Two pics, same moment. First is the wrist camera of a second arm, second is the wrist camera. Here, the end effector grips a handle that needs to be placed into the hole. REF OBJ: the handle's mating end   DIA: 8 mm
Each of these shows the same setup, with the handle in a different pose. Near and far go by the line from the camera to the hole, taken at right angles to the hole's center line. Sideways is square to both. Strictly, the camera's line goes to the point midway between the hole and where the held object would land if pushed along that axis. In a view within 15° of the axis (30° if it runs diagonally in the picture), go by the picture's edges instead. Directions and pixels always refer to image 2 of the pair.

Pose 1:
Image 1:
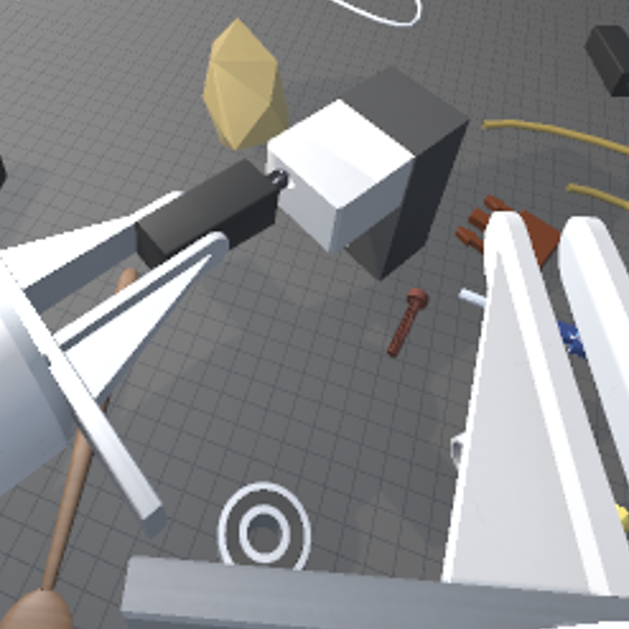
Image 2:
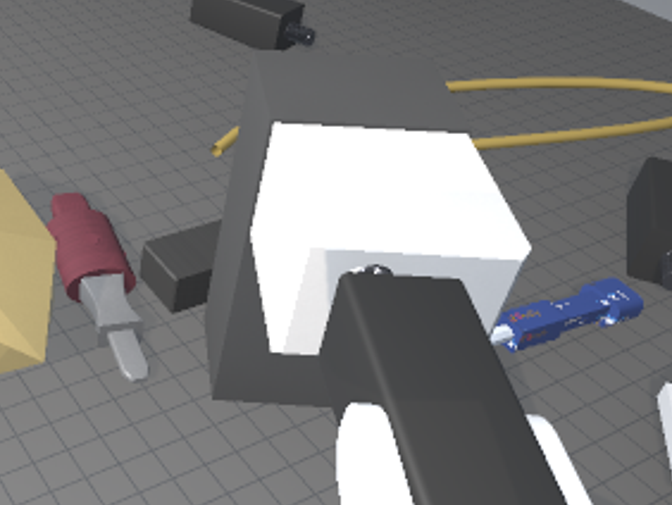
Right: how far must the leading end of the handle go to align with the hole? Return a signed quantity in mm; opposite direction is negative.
-1.6
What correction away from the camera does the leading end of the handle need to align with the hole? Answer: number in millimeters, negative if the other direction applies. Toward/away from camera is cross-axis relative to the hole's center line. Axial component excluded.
2.5
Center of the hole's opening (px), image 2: [363, 284]
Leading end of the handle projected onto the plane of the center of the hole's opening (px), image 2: [369, 272]

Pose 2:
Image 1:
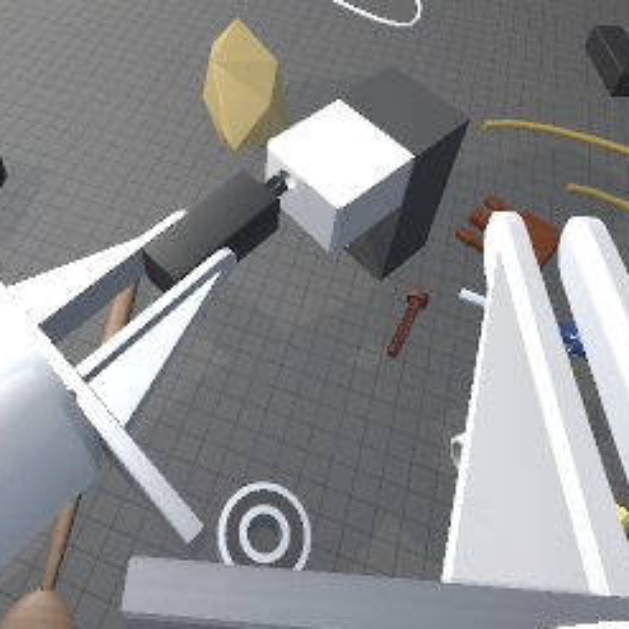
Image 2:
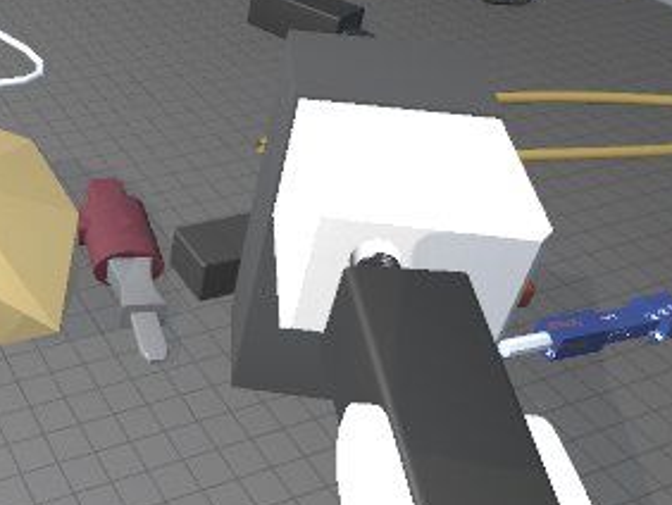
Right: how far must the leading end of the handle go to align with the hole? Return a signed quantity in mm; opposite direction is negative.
0.0
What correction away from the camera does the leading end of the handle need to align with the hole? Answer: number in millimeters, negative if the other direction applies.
-0.1
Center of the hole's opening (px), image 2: [374, 259]
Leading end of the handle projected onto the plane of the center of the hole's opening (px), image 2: [374, 259]

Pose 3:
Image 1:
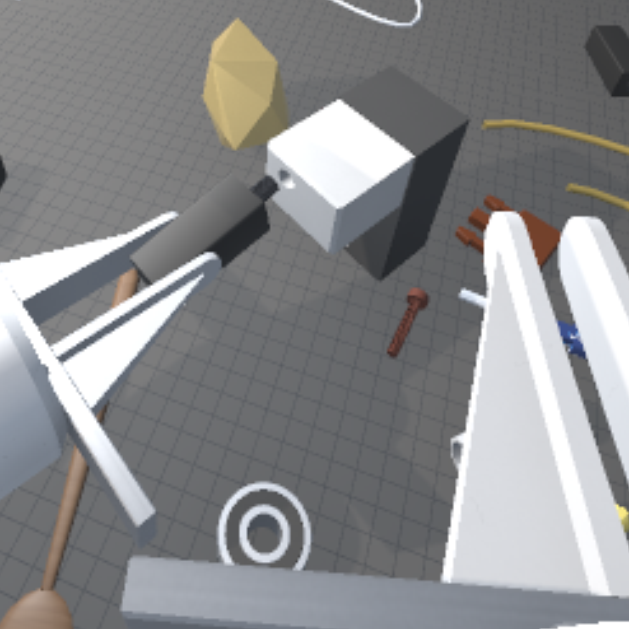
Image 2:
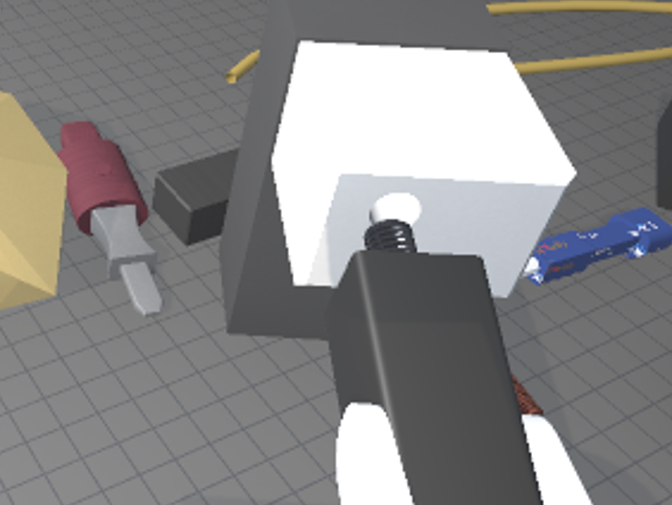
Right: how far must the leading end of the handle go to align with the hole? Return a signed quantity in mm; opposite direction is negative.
2.1
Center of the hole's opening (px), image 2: [394, 212]
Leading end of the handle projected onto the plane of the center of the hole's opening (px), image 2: [381, 214]
